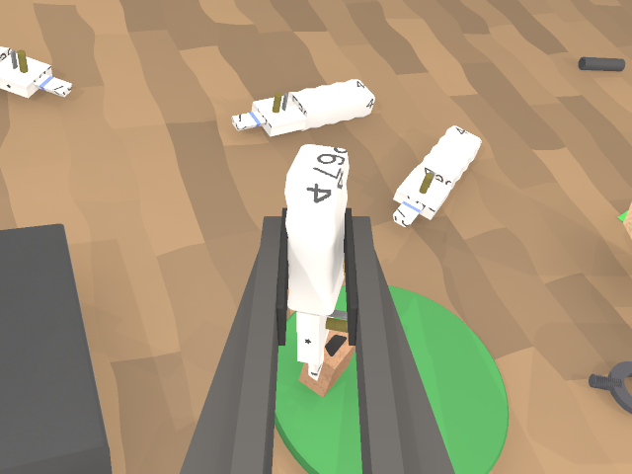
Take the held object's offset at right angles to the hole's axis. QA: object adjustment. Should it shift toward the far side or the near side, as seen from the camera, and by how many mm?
Far side, 11 mm
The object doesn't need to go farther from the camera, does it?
Yes, it does.
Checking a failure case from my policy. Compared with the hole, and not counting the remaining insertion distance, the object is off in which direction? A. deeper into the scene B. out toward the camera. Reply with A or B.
B
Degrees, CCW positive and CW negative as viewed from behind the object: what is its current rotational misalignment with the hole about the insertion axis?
20°
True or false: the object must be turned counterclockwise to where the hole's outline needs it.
False
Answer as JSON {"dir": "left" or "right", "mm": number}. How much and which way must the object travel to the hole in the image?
{"dir": "right", "mm": 3}
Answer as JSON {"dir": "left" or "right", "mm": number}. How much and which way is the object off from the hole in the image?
{"dir": "left", "mm": 3}
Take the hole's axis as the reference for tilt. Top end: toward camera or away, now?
away
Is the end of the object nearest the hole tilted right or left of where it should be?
right
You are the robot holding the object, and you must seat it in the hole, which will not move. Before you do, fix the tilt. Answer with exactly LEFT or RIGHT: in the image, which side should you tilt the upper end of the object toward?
RIGHT
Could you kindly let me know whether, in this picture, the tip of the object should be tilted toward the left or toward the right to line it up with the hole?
The tip should be tilted toward the left.
